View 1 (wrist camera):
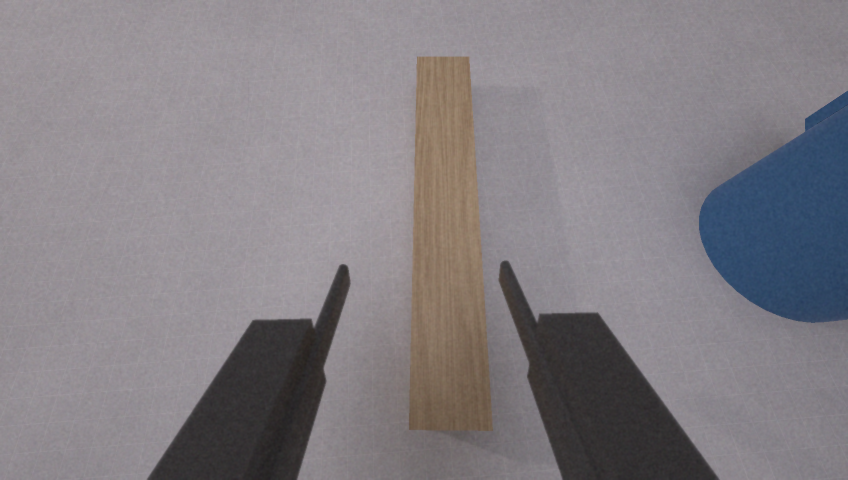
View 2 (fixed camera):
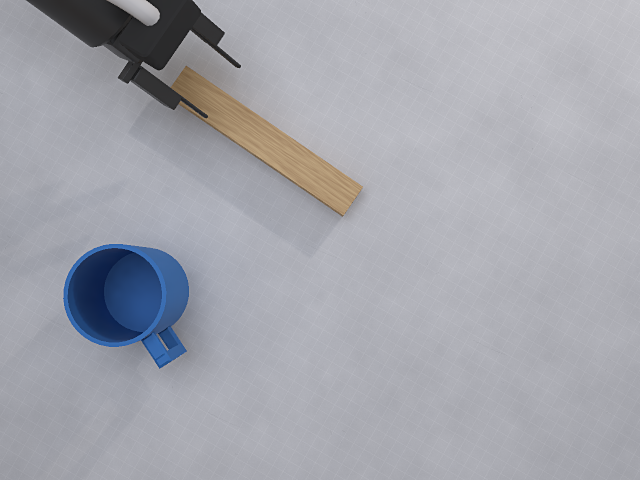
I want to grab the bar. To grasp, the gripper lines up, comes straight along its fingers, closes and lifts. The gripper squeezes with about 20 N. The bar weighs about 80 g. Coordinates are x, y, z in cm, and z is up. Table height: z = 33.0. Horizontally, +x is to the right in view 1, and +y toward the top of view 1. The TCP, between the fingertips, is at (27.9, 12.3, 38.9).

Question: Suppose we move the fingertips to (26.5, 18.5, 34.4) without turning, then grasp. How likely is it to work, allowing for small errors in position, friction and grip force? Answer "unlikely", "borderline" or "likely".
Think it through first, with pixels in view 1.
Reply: Open fingertips: (352, 184) and (444, 182)
Their height above the table: 1.4 cm
Way in: a finger hits the bar at (449, 200).
Answer: unlikely
